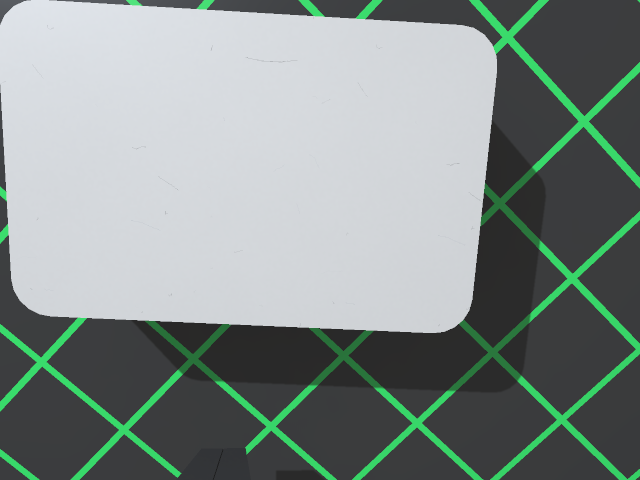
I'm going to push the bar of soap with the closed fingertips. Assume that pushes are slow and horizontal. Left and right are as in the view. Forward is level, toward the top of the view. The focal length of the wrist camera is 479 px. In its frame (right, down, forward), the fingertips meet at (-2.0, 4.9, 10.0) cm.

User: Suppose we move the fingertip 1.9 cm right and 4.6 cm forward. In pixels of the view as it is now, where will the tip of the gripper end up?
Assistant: (317, 258)

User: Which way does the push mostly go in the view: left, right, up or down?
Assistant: up

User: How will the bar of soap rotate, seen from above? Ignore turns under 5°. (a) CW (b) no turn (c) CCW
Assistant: c

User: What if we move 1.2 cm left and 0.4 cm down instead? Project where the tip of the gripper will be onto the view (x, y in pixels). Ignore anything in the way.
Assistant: (172, 462)

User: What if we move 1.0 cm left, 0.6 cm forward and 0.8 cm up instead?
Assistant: (161, 476)

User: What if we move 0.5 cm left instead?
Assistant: (199, 475)
